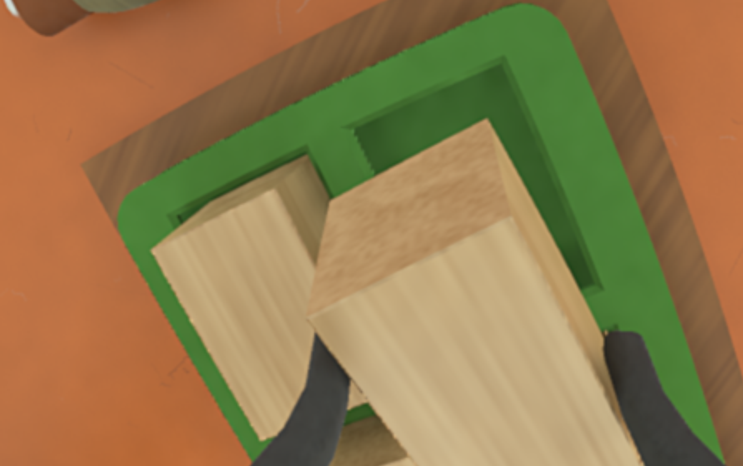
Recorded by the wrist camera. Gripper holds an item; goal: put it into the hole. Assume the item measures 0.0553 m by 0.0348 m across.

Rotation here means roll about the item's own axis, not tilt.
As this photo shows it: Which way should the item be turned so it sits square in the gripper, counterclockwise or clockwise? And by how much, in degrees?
Clockwise, 31°

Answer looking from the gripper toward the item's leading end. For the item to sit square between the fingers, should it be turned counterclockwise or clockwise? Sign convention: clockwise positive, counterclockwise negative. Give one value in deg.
31
